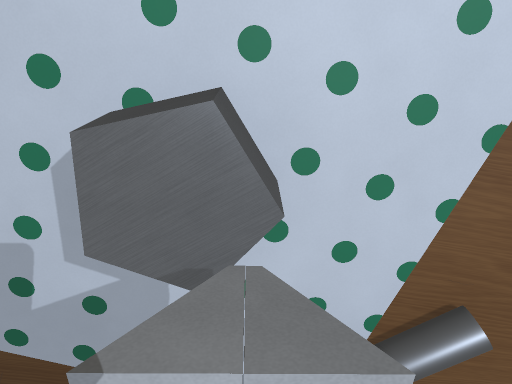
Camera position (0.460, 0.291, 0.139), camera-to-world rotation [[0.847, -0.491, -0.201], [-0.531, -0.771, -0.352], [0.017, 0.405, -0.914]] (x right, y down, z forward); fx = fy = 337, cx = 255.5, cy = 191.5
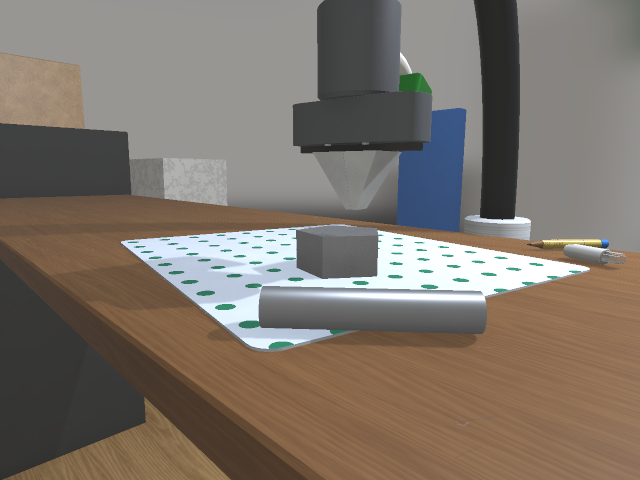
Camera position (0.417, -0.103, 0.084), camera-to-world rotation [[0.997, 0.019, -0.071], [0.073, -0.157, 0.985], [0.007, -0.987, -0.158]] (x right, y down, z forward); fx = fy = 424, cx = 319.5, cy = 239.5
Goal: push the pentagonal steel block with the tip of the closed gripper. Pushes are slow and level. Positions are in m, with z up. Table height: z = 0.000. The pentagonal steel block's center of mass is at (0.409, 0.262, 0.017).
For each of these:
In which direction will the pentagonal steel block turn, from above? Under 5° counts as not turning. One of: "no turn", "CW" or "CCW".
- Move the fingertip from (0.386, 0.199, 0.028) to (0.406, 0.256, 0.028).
no turn
